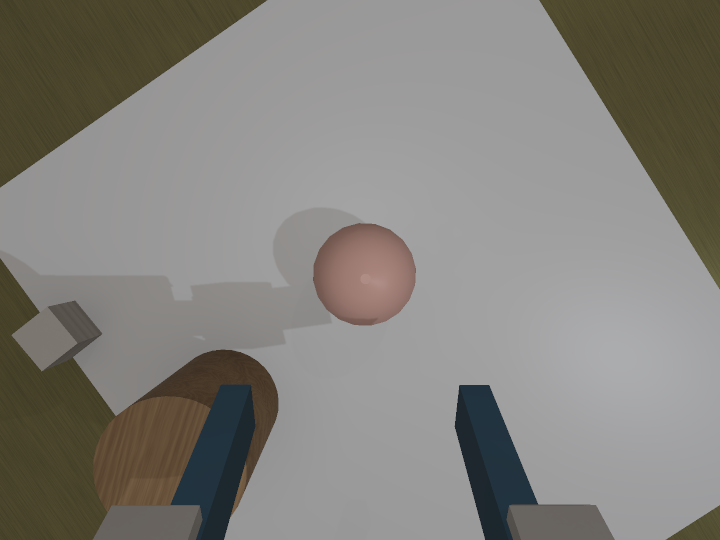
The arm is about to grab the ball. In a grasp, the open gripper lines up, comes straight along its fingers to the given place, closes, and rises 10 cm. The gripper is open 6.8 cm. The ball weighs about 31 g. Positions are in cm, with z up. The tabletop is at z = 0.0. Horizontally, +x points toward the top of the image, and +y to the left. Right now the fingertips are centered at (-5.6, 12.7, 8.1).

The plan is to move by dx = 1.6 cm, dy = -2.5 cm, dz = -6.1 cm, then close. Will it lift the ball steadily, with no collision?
No

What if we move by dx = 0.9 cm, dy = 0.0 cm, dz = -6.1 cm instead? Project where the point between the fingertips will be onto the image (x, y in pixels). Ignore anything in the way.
(355, 339)

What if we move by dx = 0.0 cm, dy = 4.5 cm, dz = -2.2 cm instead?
(238, 383)

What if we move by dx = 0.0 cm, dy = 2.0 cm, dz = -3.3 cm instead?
(306, 375)

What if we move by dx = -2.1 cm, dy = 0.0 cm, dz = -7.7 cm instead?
(355, 391)

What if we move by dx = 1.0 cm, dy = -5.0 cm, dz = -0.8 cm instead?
(496, 368)

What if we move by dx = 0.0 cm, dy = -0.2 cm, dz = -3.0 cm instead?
(361, 377)

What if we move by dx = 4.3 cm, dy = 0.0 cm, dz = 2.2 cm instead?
(355, 282)
